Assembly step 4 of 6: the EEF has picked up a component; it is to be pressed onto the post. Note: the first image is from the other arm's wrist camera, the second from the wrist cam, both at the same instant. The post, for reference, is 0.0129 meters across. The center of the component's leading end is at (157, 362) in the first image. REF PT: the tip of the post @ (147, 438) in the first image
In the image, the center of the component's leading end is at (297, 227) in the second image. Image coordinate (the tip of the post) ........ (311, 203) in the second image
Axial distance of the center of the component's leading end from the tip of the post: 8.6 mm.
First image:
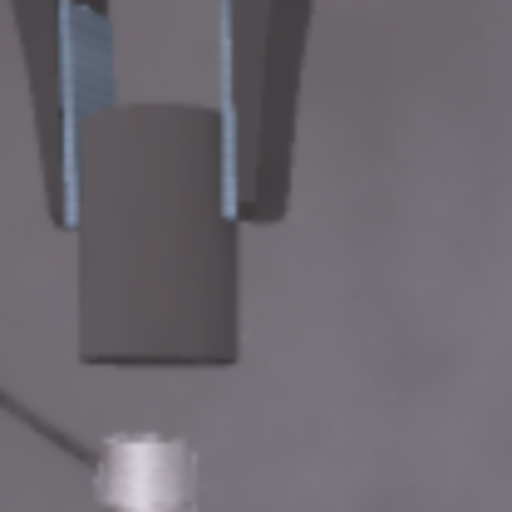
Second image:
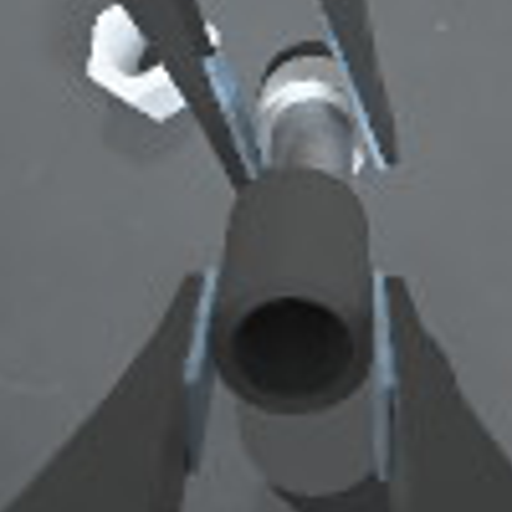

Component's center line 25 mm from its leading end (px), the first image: (161, 142)
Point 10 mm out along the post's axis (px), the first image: (143, 351)
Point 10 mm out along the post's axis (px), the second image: (310, 231)
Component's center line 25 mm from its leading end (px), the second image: (292, 338)
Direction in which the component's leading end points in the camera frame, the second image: [0.02, -0.44, 0.90]
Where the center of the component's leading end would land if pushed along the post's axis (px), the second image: (298, 202)
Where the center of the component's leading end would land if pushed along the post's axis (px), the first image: (160, 438)
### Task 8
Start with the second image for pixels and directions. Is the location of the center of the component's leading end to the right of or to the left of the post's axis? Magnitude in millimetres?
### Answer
Left, 1.7 mm
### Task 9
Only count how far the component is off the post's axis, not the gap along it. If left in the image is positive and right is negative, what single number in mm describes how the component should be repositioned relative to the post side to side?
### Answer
-1.7 mm
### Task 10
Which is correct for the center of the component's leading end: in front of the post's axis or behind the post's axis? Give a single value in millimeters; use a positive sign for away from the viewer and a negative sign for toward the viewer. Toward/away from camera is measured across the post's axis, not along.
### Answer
0.0
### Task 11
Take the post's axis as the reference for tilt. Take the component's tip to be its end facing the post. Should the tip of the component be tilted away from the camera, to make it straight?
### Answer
Yes
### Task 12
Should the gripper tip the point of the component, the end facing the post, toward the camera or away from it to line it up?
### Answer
Away from it
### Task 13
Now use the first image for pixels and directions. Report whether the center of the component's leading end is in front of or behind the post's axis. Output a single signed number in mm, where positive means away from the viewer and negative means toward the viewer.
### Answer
-0.7
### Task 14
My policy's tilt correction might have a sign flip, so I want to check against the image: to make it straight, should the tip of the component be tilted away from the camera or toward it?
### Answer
The tip should be tilted away from the camera.
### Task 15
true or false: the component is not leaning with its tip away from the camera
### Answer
true
